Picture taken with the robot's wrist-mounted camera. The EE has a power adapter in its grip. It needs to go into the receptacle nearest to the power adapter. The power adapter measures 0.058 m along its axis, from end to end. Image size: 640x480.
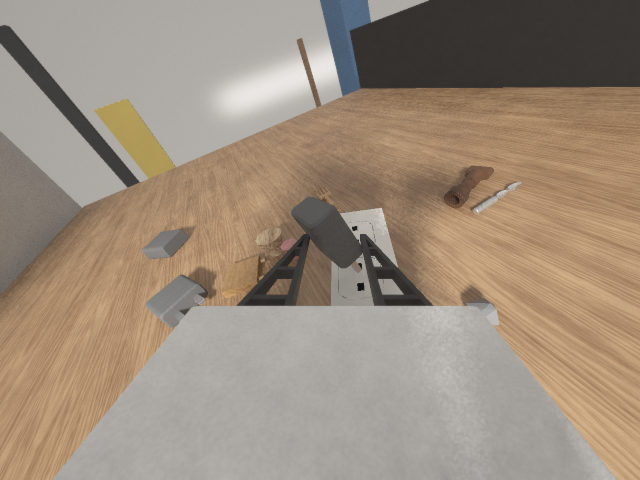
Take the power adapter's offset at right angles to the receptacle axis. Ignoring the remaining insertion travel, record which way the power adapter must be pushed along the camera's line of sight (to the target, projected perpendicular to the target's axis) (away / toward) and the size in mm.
Toward, 3.2 mm

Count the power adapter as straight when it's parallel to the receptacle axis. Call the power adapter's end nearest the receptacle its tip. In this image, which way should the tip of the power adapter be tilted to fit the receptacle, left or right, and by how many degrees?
Left, 21 degrees

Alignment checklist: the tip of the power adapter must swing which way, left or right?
left

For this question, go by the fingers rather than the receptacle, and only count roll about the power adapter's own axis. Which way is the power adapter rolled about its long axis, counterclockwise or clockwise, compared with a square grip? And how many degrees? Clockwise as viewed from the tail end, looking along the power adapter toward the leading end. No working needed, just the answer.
counterclockwise, 31 deg

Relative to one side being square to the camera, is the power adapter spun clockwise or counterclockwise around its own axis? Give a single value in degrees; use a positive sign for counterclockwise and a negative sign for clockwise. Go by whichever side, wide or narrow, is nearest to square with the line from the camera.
10

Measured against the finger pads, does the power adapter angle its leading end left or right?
right

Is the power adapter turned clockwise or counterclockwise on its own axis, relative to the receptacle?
counterclockwise

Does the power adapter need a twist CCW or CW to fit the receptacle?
It needs a 32° twist CW.

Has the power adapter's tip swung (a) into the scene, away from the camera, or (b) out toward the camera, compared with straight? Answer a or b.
b

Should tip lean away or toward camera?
away
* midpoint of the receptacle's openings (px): [359, 276]
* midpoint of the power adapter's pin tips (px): [350, 264]
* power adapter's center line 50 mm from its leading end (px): [316, 217]
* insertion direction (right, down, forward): [0.16, 0.77, 0.62]
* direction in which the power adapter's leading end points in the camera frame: [0.51, 0.70, 0.51]
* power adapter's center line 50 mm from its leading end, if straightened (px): [341, 211]
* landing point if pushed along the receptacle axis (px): [352, 274]
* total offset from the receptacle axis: 6.4 mm
